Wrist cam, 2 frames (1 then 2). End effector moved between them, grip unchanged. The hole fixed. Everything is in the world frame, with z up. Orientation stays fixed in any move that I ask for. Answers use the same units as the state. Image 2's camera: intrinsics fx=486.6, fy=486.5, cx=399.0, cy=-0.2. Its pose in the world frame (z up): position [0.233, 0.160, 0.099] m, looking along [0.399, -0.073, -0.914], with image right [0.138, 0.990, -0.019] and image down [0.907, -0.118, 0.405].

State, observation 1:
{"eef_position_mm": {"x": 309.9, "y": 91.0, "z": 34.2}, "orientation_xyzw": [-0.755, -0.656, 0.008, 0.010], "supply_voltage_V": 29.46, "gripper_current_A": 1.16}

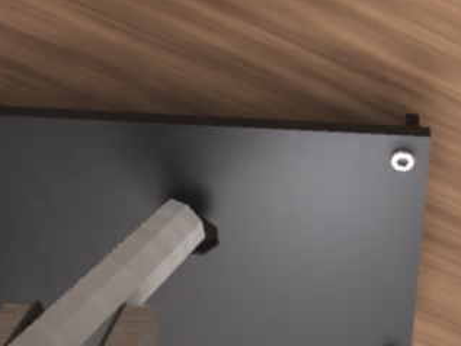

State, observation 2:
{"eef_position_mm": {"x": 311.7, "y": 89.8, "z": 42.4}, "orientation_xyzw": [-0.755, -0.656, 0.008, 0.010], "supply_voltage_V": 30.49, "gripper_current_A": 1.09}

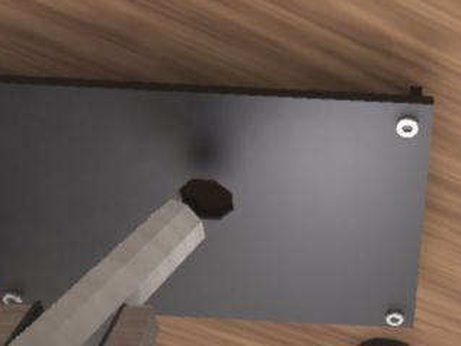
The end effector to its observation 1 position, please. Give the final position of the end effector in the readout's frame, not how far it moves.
{"x": 309.9, "y": 91.0, "z": 34.2}
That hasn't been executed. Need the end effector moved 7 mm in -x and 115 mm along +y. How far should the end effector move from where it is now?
{"x": -7.0, "y": 115.0, "z": 0.0}
